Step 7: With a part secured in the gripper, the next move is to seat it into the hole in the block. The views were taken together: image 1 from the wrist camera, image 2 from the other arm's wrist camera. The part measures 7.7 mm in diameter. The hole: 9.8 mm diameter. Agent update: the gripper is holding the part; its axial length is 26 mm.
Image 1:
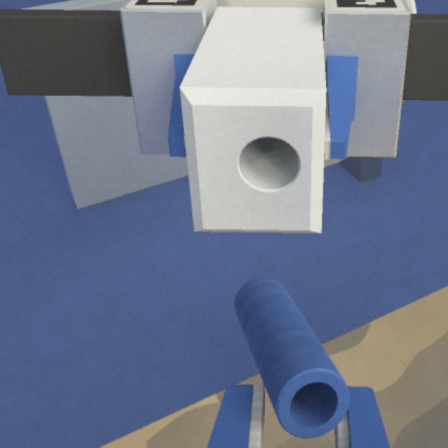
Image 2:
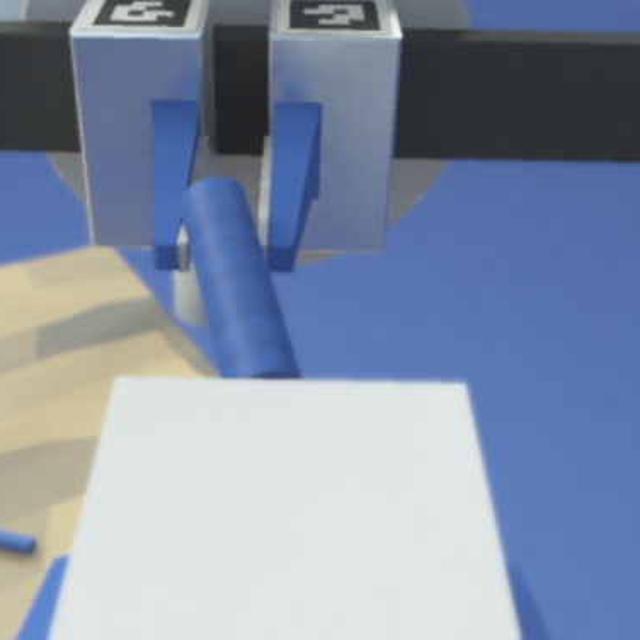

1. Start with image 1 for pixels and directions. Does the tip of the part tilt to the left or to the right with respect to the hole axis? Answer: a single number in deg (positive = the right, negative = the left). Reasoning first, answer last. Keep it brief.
Tip at (261, 302)
20 mm back along its center line: (298, 375)
If it were straight, that would be at (249, 426)
The difference has a component of 42.7 px to the right
At about 9.08 px/mm, that's 42.7 / 9.08 = 4.7 mm
Its tail end leans asin(4.7 / 20) = 14° that way, so its tip points to the left
Answer: -14
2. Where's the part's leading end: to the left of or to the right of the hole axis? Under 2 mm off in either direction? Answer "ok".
ok
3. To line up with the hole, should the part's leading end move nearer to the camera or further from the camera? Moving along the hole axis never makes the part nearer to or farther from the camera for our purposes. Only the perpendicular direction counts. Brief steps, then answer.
Image 1: tip at (261, 302), hole at (268, 164)
Image 2: tip at (265, 392), hole at (255, 493)
Let g be the gap along the axis, d the offset away from image 1's camera, and s the offset to the right in image 1
s ≈ 1.0 mm
In image 1 it looks 19.3 mm out along the axis: 0.5 g + 0.87 d - 0.01 s = 19.3
In image 2 it looks 9.5 mm out along the axis: 0.73 g - 0.68 d - 0.1 s = 9.5
Solving: g = 22.0 mm, d = 9.5 mm
Answer: Nearer
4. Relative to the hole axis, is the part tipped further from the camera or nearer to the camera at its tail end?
Nearer
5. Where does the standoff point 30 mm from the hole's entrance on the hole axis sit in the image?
(255, 288)
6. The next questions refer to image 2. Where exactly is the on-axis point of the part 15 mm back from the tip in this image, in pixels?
(232, 273)
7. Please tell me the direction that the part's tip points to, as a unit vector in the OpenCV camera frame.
[0.25, 0.74, -0.62]
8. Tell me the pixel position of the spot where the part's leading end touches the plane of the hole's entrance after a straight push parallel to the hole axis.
(256, 580)
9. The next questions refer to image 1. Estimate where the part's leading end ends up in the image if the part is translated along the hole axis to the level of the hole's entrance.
(269, 213)
